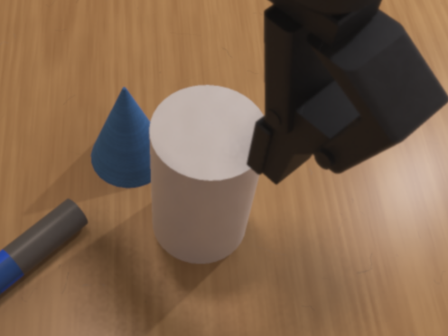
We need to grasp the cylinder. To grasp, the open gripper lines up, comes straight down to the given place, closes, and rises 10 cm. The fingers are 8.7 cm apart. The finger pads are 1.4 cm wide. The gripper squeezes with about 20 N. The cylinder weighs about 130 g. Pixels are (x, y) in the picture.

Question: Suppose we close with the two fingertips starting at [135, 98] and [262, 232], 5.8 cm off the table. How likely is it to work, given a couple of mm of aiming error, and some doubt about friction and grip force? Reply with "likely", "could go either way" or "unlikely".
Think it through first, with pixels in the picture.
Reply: Way in: clear.
The fingers overlap it by 1.8 cm from their tips.
Width at the pads: 4.7 cm
Once gripped, the pads press on it head-on.
Weight: about 130 g
Center of mass: [203, 181], 0.6 cm horizontally from the middle of where it's gripped
The pads can hold that.
Answer: likely
